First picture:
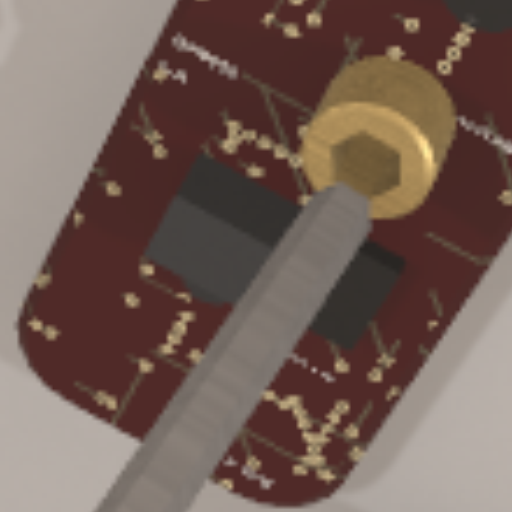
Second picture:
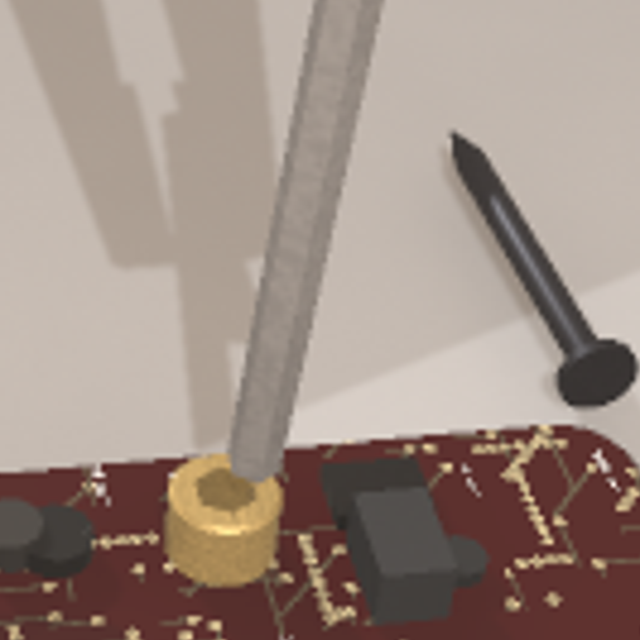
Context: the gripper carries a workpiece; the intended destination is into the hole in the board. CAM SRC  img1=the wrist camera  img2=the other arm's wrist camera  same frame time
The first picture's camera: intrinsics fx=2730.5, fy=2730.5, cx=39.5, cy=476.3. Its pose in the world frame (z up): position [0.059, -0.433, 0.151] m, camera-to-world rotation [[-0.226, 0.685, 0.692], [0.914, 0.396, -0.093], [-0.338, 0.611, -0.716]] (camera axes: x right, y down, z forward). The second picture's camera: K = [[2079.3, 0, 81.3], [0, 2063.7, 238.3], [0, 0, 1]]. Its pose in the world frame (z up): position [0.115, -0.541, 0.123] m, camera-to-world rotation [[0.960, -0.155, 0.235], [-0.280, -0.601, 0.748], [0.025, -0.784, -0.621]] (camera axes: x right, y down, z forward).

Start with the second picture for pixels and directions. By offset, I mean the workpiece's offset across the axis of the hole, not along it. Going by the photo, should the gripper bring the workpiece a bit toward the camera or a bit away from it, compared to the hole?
A bit toward the camera, 1 mm.

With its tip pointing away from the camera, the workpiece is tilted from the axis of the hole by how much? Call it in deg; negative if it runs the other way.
4

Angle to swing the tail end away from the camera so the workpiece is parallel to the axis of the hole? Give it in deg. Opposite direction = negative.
4

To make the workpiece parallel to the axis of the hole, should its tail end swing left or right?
Left
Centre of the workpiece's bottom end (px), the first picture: [344, 208]
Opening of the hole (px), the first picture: [365, 165]
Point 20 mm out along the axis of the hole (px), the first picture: [277, 351]
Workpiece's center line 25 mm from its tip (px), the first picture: [187, 442]
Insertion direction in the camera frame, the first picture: [0.34, -0.61, 0.72]
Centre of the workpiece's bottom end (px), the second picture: [253, 464]
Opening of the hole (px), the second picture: [225, 489]
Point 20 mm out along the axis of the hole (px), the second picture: [245, 287]
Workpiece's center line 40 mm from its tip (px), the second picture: [339, 45]
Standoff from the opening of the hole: 2 mm
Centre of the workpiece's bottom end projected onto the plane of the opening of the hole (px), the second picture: [250, 486]
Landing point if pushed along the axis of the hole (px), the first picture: [353, 188]

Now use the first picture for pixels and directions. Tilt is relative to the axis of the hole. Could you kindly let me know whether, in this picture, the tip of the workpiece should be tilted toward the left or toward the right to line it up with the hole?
The tip should be tilted toward the left.

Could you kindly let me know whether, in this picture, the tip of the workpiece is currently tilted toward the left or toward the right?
The tip is tilted toward the right.
